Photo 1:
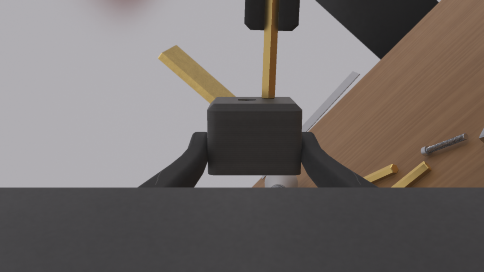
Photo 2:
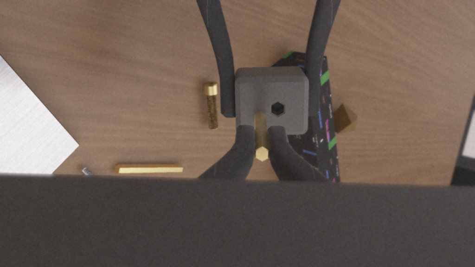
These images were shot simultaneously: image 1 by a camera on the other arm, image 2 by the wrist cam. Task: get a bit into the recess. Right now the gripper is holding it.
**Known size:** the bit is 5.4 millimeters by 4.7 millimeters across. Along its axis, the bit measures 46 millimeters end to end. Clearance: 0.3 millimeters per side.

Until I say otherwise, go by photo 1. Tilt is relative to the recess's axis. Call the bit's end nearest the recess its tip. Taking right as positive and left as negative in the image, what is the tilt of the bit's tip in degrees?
-2°

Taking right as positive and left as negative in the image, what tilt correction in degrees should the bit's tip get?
2°

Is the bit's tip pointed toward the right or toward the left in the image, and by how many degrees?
Toward the left, 2°

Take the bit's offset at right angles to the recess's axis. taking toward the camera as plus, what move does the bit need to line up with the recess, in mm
+3.5 mm

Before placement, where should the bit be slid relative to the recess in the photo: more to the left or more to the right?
It should be slid more to the left.

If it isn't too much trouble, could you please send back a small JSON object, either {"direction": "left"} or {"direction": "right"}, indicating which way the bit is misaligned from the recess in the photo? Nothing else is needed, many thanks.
{"direction": "right"}

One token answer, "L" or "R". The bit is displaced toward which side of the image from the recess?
R
